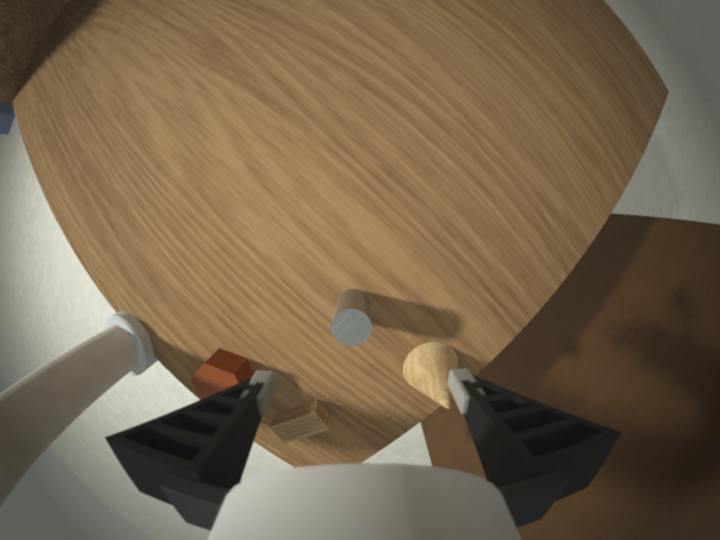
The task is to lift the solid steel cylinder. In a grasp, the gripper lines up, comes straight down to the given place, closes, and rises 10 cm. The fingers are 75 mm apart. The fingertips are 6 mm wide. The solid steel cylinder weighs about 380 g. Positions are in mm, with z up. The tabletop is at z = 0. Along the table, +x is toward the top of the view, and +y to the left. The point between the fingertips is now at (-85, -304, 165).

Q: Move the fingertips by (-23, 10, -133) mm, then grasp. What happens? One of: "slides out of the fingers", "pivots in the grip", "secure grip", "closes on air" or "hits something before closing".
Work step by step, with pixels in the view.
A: Open fingertips: (309, 319) and (392, 318)
Their height above the table: 32 mm
Way in: clear.
The fingers overlap it by 28 mm from their tips.
Width at the pads: 31 mm
Once gripped, the pads press on it about 5° from head-on.
Weight: about 380 g
Center of mass: (352, 314), 4 mm horizontally from the middle of where it's gripped
The pads can hold that.
Answer: secure grip

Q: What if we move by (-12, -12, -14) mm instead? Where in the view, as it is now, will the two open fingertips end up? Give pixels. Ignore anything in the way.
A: (309, 386) and (459, 381)

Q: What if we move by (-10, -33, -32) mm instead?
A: (353, 365) and (484, 358)

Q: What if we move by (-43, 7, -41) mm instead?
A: (292, 400) and (411, 400)

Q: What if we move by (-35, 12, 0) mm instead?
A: (263, 433) and (413, 436)

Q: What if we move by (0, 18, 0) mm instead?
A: (239, 375) and (407, 380)

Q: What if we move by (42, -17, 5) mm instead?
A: (304, 292) and (502, 288)

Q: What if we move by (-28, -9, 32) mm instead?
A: (290, 477) and (477, 469)

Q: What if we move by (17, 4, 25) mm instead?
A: (243, 376) and (463, 376)
